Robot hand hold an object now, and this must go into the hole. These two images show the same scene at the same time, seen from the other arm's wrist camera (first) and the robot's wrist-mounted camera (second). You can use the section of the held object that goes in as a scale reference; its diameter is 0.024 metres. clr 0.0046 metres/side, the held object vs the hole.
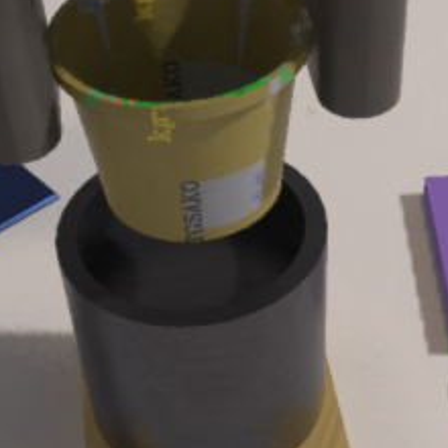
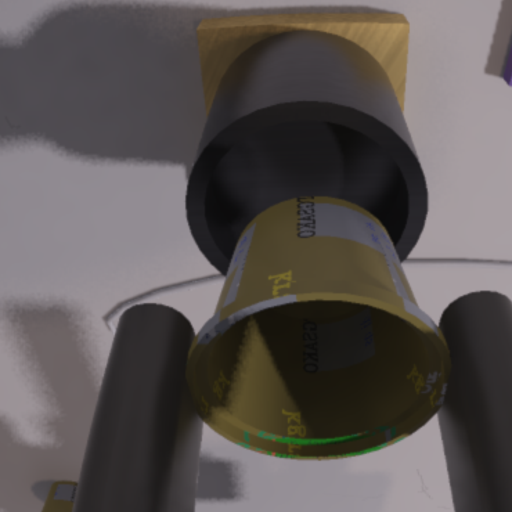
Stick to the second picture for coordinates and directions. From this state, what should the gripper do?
It's lined up and straight, so slide it straight in.
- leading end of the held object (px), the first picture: (193, 181)
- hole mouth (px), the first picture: (190, 226)
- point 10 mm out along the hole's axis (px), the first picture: (185, 173)
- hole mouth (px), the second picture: (307, 213)
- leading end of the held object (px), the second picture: (314, 263)
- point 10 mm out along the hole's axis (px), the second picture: (307, 251)
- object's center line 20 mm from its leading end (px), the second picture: (318, 364)
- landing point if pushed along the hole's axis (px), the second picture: (313, 223)
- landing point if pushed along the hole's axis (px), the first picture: (198, 235)
